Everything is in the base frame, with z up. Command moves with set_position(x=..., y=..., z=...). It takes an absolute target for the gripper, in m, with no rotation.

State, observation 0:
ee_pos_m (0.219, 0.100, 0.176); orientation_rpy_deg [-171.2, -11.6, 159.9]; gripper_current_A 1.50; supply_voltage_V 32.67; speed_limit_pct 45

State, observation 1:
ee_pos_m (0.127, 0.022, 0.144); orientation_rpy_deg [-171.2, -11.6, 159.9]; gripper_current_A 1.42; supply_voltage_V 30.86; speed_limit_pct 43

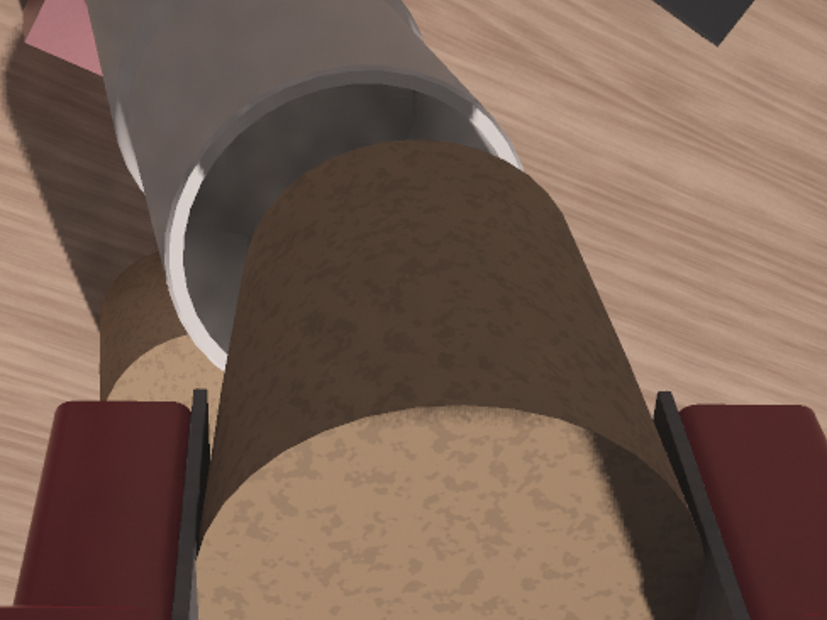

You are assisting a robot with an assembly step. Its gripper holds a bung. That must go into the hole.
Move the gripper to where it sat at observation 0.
set_position(x=0.219, y=0.100, z=0.176)
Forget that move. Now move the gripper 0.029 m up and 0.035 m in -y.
set_position(x=0.127, y=-0.013, z=0.173)
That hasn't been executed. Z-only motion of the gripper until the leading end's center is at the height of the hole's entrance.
set_position(x=0.127, y=0.022, z=0.133)
